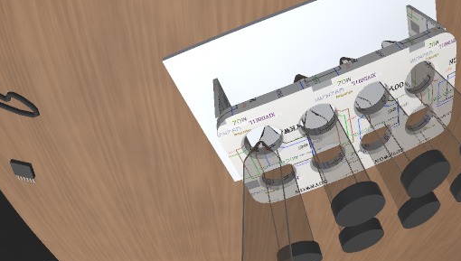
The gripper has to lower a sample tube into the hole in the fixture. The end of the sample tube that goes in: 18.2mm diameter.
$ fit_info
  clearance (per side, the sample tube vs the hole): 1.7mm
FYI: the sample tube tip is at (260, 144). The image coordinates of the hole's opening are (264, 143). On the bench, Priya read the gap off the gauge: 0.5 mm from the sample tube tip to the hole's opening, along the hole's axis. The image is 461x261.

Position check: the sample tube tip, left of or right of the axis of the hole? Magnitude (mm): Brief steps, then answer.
Tip at (260, 144), hole at (264, 143)
Gap along the axis ≈ 0.5 mm
Pushed straight in, it lands at (260, 143)
Its miss has a component of 3.8 px left
Scale that way ≈ 1.88 px/mm
Offset = 3.8 / 1.88 = 2.0 mm
Answer: 2.0 mm left

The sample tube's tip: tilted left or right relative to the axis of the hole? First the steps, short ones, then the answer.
Tip at (260, 144)
50 mm back along its center line: (265, 217)
If it were straight, that would be at (278, 224)
The difference has a component of 11.0 px left
At about 2.45 px/mm, that's 11.0 / 2.45 = 4.5 mm
Its tail end leans asin(4.5 / 50) = 5° that way, so its tip points right
Answer: right

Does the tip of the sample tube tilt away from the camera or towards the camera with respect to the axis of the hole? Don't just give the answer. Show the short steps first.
If it were straight, the sample tube would be seen about 45° from end-on
It's seen about 37° from end-on
Its tail end leans 45 - 37 = 8° towards the camera, so its tip points away from the camera
Answer: away

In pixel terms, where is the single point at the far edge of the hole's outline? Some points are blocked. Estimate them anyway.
(267, 156)

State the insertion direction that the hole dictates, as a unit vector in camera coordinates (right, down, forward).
[-0.06, -0.52, 0.85]

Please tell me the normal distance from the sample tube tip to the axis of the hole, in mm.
2.0
